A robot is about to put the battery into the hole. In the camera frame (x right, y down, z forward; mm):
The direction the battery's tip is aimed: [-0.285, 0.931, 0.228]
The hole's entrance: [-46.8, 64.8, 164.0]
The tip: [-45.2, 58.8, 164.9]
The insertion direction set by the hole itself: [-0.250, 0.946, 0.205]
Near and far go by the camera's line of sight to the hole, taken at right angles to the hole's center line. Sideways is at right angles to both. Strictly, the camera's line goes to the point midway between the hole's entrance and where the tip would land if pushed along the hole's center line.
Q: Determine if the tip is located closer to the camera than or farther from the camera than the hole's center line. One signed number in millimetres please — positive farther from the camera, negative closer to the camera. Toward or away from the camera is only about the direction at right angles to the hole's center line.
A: 2.1
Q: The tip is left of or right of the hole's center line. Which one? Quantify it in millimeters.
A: 0.5 mm right
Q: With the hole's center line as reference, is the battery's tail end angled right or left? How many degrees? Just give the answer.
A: 2° right
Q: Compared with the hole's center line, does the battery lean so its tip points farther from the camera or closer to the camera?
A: Farther
